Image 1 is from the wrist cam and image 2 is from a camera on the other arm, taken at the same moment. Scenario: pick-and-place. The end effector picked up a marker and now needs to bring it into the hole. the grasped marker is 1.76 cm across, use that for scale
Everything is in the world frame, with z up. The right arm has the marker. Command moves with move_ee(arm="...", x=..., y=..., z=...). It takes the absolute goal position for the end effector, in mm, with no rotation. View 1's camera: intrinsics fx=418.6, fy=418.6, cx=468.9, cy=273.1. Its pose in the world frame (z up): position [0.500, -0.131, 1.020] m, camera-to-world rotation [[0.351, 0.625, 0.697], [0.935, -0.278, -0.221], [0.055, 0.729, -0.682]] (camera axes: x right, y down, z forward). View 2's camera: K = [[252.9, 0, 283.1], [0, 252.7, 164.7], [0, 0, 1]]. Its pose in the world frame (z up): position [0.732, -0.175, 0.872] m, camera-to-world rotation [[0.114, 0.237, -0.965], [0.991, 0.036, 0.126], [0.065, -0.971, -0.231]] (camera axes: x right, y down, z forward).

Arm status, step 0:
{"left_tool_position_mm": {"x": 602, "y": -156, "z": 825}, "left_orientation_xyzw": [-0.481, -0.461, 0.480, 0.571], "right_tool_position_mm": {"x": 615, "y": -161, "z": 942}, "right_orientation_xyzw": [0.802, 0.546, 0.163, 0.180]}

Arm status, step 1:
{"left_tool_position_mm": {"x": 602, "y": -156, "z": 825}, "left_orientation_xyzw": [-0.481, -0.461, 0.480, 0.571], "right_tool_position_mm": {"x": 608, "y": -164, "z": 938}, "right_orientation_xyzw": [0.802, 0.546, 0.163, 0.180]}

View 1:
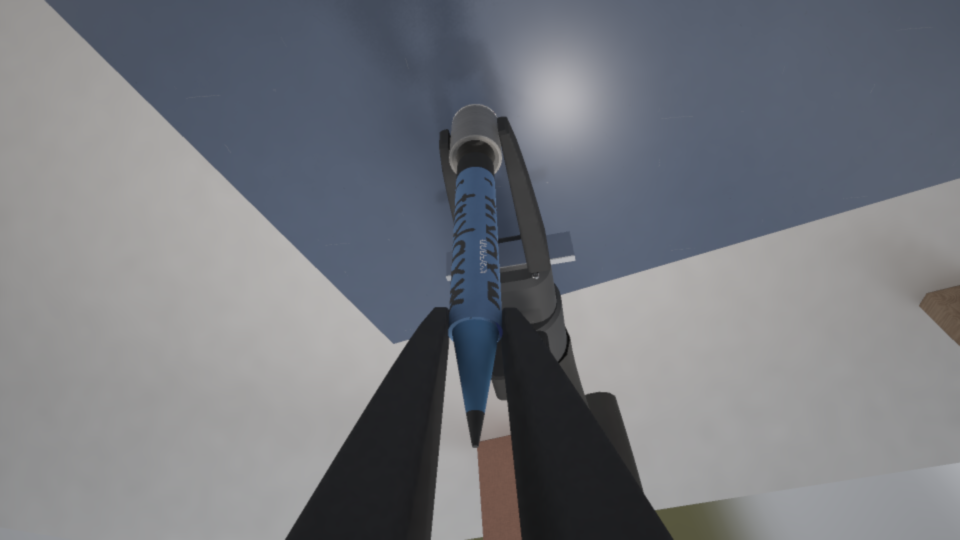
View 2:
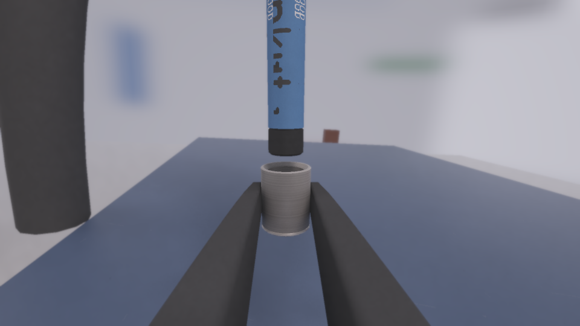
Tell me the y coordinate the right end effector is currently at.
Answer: -164
